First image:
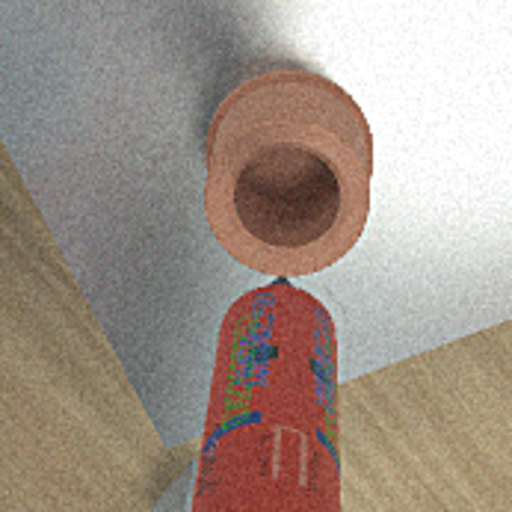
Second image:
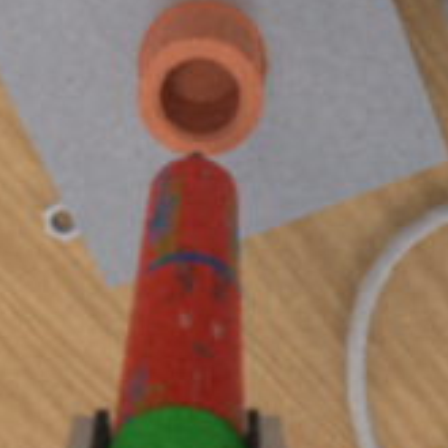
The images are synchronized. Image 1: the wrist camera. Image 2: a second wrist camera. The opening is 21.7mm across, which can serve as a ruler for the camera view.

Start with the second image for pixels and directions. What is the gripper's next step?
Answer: It's lined up and straight, so slide it straight in.
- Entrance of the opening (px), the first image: [287, 200]
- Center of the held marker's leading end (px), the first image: [281, 281]
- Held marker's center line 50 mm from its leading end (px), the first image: [272, 416]
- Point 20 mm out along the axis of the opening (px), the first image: [284, 235]
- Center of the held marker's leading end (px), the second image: [196, 154]
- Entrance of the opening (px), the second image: [199, 99]
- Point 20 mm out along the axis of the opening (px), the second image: [197, 126]
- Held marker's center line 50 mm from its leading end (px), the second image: [189, 257]
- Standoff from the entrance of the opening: 40 mm
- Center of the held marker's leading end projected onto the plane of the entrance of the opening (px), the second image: [200, 96]
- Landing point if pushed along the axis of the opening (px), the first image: [286, 204]
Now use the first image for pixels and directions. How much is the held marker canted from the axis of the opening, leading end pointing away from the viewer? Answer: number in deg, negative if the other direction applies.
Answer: 0
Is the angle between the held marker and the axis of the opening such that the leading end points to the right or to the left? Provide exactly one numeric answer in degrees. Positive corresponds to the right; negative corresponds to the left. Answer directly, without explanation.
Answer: 0
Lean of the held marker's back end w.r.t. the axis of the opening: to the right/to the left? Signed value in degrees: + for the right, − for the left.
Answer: 0
